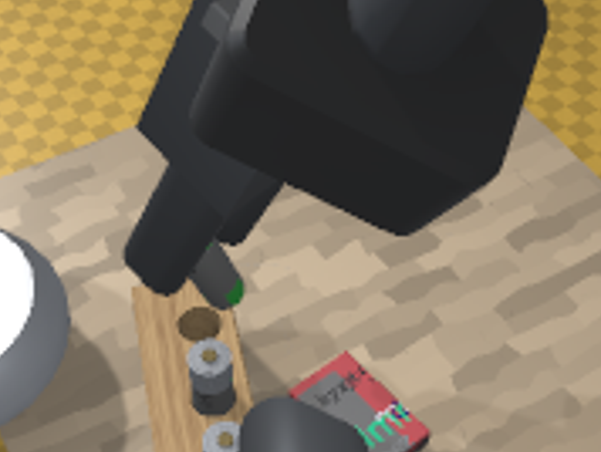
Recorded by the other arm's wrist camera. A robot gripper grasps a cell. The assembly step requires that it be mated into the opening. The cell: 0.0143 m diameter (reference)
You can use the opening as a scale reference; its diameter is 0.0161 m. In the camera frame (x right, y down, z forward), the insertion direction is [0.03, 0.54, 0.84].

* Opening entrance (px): (199, 324)
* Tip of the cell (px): (225, 290)
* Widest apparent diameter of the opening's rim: 45 px
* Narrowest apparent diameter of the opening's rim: 36 px
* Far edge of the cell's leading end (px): (222, 272)
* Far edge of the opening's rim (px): (198, 306)
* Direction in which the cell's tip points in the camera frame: [0.26, 0.31, 0.91]
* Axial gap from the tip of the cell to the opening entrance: 24.5 mm
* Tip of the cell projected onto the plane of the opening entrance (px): (228, 333)
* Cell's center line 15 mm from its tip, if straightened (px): (223, 262)
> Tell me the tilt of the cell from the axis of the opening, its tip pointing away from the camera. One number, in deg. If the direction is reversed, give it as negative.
+12.2
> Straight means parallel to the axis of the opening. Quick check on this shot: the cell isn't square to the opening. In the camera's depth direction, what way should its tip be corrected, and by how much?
Toward the camera, 12.2°
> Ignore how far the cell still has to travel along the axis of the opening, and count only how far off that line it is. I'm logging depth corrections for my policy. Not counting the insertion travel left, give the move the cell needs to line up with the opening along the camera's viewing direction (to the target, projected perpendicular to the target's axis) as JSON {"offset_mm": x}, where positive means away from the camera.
{"offset_mm": 4.9}
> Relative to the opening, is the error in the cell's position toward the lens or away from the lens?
Toward the lens
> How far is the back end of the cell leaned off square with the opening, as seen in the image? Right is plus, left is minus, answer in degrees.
-14.8°
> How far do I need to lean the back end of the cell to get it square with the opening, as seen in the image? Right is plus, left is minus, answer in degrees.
14.8°
